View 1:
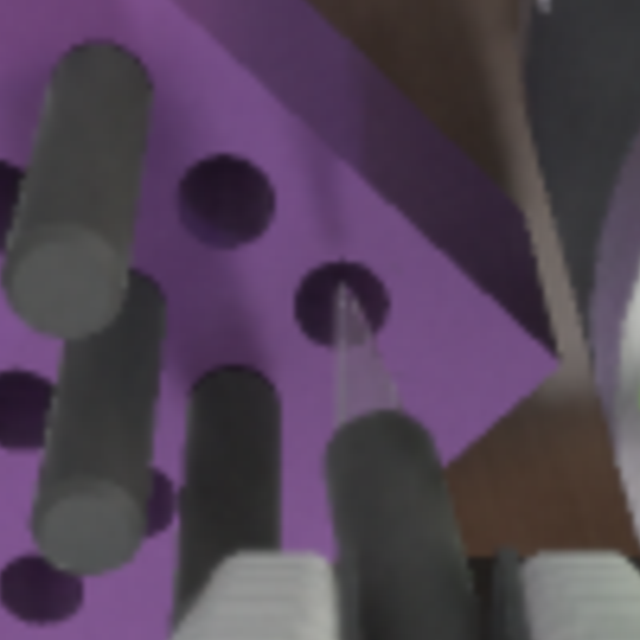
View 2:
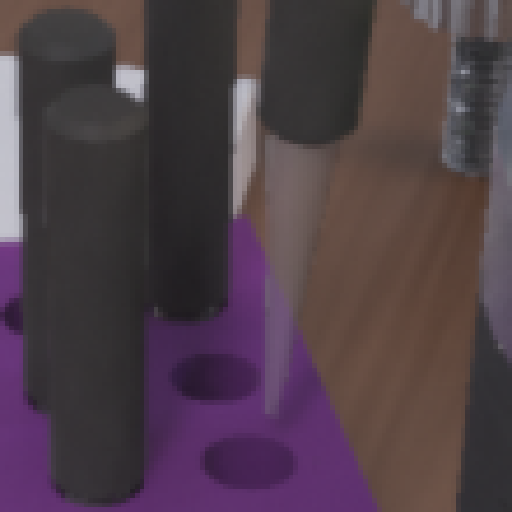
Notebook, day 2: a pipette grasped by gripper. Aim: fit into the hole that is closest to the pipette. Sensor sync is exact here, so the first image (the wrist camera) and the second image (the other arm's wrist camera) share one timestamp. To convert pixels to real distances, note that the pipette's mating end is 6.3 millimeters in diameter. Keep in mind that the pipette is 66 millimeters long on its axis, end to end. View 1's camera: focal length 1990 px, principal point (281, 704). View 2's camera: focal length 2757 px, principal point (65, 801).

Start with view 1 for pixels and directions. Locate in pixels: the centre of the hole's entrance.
(341, 305)

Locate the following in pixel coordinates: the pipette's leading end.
(344, 291)

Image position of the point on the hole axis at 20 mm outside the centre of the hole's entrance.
(347, 415)

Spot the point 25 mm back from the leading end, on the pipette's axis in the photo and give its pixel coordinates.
(373, 429)

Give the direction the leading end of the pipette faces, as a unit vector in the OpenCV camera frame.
[-0.06, -0.59, 0.81]

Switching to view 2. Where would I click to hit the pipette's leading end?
(271, 412)

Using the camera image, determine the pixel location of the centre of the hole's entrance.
(248, 462)

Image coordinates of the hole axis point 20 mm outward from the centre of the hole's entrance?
(257, 270)

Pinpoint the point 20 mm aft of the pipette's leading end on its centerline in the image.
(295, 220)

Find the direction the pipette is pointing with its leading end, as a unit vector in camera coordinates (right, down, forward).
[-0.05, 0.73, 0.69]

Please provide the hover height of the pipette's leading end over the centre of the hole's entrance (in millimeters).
3.7

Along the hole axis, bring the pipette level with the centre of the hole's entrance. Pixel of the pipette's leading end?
(269, 446)

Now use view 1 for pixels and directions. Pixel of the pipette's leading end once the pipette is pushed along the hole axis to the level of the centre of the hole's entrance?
(343, 272)

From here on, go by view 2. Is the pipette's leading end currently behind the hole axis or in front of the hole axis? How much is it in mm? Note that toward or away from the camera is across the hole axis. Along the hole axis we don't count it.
2.6 mm behind

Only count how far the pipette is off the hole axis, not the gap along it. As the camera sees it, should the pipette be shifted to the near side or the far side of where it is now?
the near side

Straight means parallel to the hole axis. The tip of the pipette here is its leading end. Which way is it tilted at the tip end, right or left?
left

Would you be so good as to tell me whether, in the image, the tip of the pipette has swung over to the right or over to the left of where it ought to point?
It has swung 4° over to the left.

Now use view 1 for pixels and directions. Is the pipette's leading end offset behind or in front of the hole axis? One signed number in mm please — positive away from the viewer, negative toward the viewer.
-3.1

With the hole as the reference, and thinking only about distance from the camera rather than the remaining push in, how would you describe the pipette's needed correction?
Further from the camera
